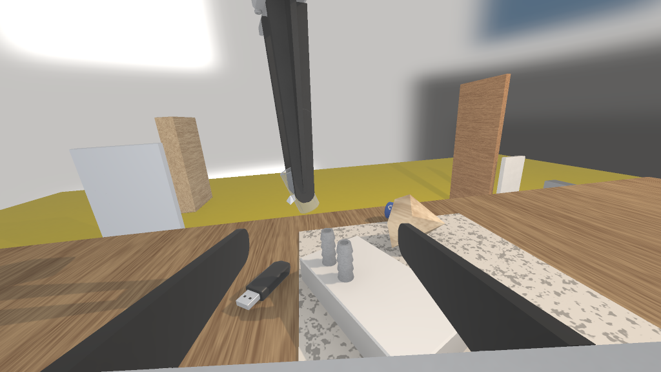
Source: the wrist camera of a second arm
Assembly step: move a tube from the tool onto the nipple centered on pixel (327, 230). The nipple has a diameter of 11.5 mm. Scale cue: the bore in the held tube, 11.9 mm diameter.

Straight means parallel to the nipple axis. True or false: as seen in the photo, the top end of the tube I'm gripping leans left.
True

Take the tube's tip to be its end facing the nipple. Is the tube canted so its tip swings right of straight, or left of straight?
Right

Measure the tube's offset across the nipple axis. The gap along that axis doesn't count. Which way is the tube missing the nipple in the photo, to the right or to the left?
It's missing it to the left.

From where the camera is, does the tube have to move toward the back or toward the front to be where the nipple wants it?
front
